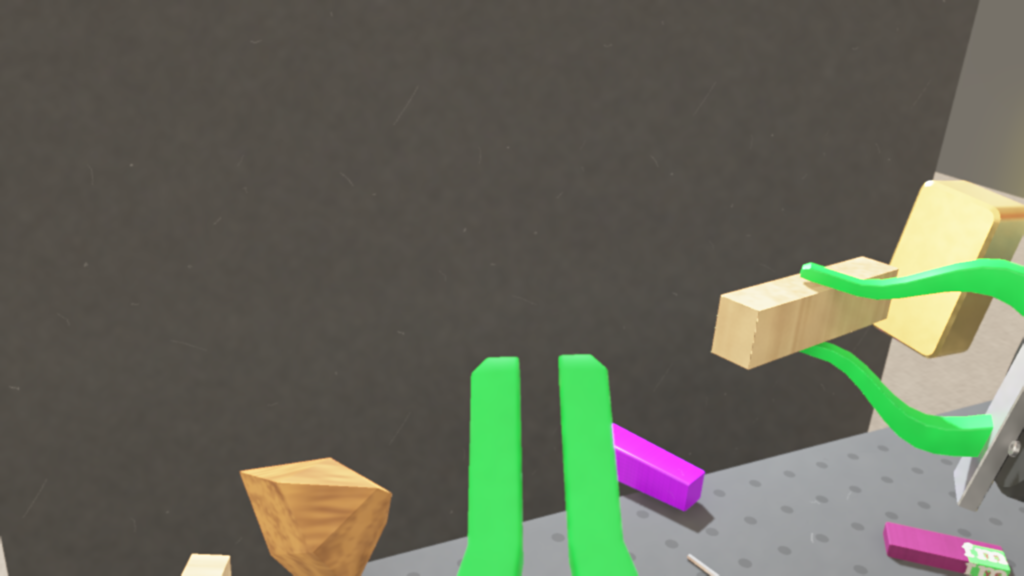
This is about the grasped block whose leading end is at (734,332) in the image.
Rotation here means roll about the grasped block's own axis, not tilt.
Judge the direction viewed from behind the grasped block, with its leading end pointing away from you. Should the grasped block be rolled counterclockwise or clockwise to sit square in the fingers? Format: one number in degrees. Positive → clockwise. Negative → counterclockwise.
-10
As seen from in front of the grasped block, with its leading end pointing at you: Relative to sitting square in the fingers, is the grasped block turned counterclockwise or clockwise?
counterclockwise
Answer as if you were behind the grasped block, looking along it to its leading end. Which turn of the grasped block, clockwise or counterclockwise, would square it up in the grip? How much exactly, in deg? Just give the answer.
counterclockwise, 10°
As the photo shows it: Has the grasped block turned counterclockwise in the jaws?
yes
